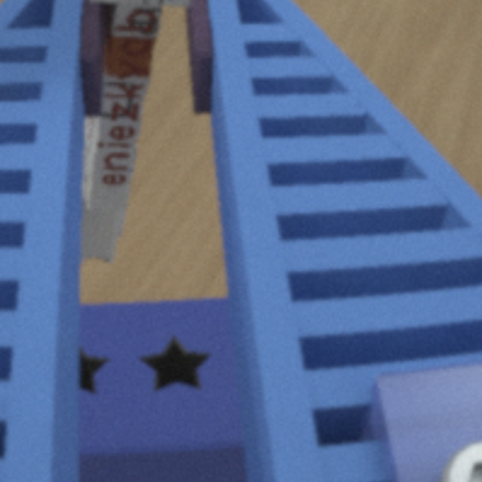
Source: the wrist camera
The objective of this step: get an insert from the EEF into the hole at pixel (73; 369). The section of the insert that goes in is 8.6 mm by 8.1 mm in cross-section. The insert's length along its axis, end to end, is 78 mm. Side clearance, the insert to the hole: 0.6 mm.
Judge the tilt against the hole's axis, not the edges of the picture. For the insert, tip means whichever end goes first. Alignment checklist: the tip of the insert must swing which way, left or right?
right

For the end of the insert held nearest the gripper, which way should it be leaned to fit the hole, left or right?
left

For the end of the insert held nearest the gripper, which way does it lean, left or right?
right

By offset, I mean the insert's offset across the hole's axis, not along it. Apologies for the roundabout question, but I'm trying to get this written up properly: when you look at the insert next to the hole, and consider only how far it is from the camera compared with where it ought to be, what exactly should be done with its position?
Move it closer to the camera

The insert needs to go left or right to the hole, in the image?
Left

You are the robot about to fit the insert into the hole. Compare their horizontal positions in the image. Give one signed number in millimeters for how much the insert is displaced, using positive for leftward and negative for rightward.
-6.1 mm

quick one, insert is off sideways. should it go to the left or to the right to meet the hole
to the left

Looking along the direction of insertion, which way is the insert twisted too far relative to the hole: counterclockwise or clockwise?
counterclockwise

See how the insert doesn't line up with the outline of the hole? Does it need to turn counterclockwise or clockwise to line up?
clockwise

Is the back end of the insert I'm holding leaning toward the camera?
Yes.
